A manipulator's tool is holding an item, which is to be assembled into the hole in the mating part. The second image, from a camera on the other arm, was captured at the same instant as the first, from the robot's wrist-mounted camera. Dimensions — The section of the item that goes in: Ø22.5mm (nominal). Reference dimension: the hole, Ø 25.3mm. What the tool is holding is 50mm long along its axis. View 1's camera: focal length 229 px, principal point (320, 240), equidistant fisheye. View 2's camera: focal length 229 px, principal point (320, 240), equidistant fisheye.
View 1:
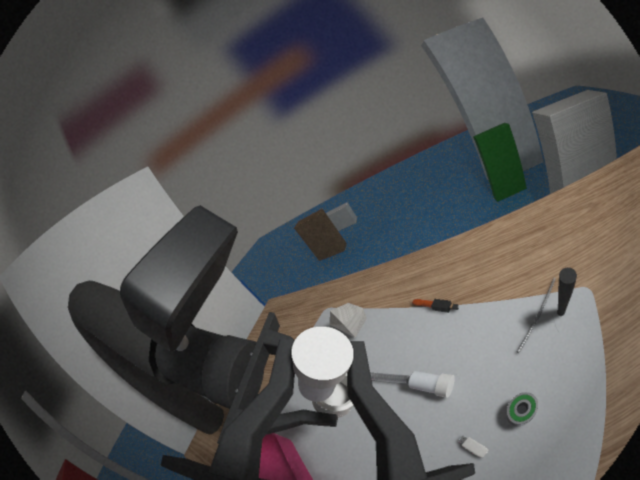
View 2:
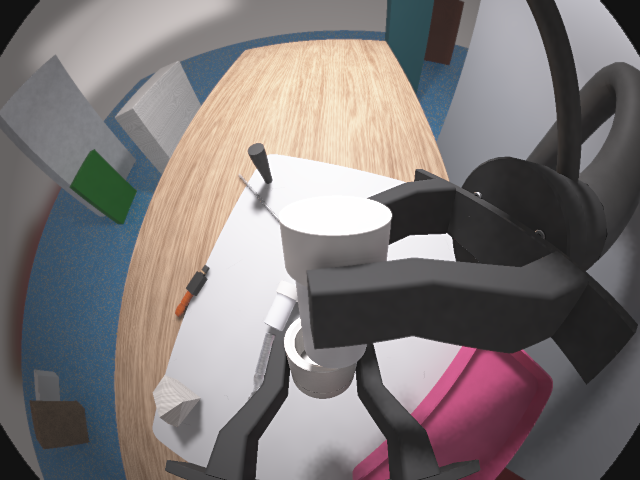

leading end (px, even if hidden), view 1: (316, 385)
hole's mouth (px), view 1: (335, 388)
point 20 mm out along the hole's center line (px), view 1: (337, 378)
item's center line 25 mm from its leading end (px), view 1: (319, 371)
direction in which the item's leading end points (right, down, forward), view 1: [-0.07, 0.81, 0.58]
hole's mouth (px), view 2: (322, 338)
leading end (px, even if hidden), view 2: (335, 344)
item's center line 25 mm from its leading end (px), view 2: (335, 292)
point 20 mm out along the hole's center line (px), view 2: (322, 308)
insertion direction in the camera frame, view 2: [0.02, 0.87, 0.50]
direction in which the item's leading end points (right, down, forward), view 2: [0.04, 0.89, 0.45]
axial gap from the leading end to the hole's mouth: 14 mm
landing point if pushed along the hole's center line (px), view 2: (334, 362)
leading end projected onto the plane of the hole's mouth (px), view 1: (316, 391)

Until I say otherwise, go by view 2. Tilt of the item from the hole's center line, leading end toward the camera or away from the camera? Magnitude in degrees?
3 deg toward

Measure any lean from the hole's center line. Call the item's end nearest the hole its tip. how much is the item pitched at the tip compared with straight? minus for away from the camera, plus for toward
+3°

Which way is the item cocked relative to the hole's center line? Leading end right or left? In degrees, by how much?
1 deg right

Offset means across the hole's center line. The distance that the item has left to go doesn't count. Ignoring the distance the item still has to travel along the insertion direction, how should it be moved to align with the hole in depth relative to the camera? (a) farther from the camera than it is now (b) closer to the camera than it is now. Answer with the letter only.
a

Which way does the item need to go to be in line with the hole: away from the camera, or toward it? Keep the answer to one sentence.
It needs to go away from the camera.

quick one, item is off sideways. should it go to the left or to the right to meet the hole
to the left

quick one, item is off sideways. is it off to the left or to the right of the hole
to the right

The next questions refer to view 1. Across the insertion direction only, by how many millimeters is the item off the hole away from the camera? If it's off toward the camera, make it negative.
-4 mm

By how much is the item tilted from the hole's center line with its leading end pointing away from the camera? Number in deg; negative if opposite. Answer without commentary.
-1

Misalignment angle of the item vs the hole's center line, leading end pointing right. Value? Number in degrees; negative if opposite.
-3

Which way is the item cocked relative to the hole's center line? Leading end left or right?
left
